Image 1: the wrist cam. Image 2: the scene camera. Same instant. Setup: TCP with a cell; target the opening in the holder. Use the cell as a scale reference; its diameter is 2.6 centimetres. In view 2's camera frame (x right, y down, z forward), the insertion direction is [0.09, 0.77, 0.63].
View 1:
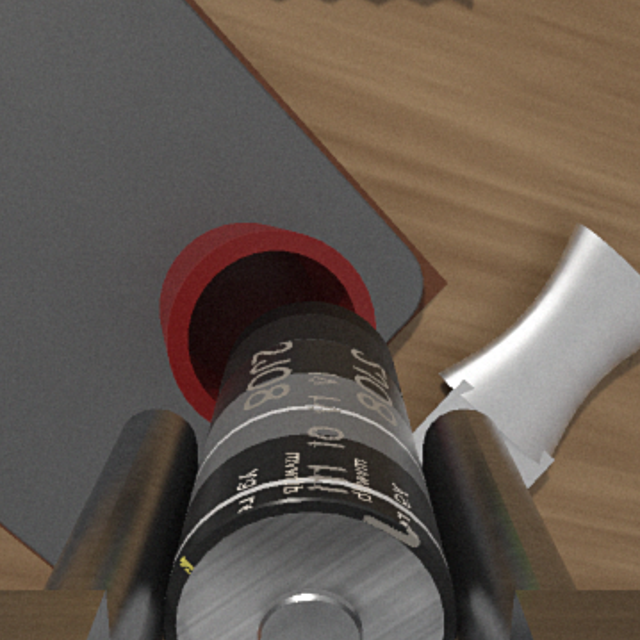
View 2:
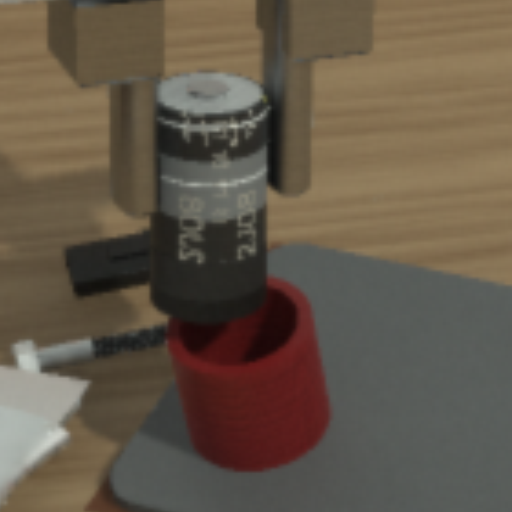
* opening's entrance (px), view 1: (275, 336)
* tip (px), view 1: (310, 380)
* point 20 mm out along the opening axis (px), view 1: (304, 366)
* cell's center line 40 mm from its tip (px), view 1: (310, 553)
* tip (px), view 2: (208, 298)
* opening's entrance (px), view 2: (239, 323)
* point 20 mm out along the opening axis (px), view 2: (224, 257)
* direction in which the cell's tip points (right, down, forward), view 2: [-0.05, 0.91, 0.41]
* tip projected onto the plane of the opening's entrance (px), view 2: (212, 314)
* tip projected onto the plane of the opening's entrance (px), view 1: (302, 372)

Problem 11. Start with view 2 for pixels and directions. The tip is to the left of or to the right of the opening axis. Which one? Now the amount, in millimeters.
left, 5.5 mm

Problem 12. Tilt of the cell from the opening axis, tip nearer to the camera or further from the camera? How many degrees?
nearer, 13.3 degrees

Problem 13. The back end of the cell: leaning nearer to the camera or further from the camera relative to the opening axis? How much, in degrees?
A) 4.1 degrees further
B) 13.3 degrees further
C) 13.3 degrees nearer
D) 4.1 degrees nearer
B

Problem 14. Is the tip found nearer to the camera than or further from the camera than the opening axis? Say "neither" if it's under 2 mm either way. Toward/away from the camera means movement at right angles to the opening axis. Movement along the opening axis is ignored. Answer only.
further

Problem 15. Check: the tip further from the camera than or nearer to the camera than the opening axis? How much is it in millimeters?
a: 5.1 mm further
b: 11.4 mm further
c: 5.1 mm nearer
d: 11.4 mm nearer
a

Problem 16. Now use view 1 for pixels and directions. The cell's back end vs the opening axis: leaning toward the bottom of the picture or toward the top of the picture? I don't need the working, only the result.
down
